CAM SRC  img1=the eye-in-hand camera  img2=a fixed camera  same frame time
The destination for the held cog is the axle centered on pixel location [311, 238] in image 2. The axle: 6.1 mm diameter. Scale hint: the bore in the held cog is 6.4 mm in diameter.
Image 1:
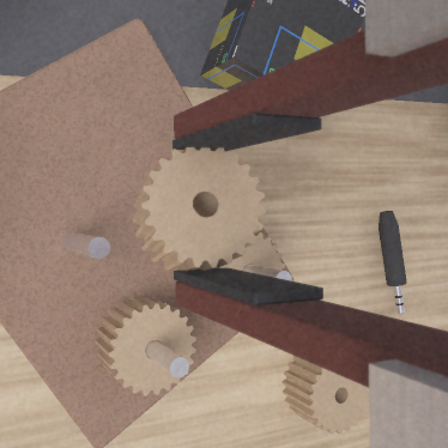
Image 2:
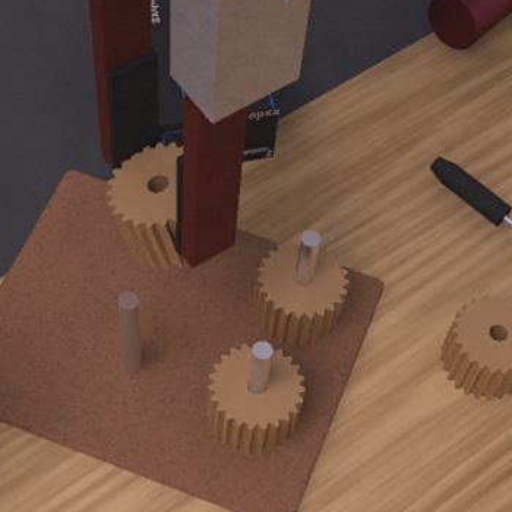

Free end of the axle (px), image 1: (283, 280)
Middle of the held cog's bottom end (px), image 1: (188, 218)
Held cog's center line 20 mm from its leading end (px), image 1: (205, 204)
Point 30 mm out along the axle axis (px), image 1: (342, 292)
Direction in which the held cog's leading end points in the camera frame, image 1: [-0.25, 0.19, 0.95]
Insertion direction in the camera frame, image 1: [-0.42, 0.01, 0.91]
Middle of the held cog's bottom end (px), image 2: (175, 226)
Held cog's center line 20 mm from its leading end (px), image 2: (157, 184)
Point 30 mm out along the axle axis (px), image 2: (323, 180)
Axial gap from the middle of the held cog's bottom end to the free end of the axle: 12 mm
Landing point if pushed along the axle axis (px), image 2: (174, 248)
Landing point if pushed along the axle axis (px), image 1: (173, 218)
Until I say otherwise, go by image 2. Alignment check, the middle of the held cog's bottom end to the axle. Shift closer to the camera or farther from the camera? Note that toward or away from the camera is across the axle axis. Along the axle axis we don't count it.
Farther
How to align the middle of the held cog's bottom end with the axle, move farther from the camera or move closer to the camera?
Farther
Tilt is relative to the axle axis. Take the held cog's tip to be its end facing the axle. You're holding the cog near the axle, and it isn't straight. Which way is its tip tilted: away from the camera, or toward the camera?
toward
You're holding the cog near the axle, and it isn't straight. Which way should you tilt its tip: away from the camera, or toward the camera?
away
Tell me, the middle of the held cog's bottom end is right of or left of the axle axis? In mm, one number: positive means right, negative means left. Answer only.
-42
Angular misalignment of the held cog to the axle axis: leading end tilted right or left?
Right
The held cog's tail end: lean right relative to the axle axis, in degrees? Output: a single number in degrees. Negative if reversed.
-15
